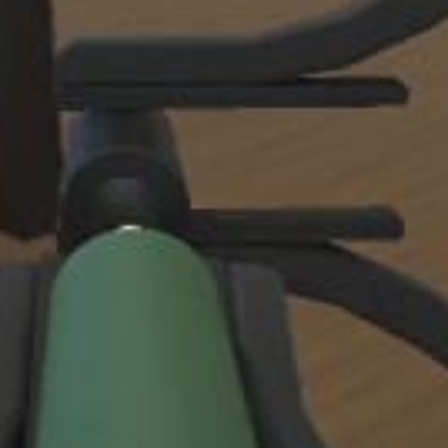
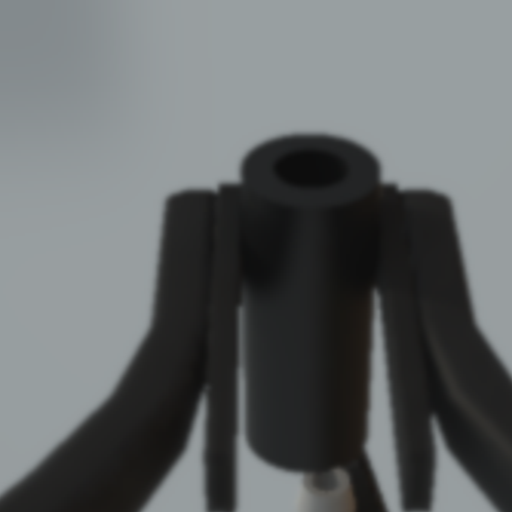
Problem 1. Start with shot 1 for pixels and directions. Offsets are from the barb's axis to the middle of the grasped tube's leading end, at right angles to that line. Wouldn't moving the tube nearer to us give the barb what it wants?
No

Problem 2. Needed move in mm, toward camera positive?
-2 mm

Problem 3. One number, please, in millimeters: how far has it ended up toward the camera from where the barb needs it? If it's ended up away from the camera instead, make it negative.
+2 mm
